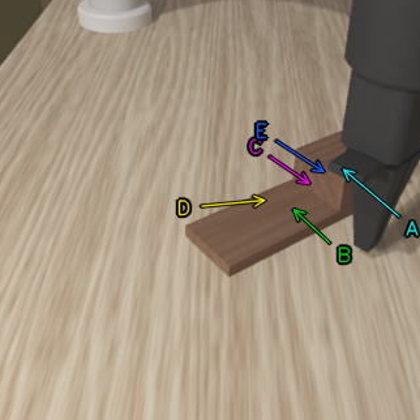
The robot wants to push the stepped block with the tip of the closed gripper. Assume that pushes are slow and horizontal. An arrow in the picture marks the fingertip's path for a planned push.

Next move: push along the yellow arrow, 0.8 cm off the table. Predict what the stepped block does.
It slides, and turns counterclockwise by about 10° (seen from above).
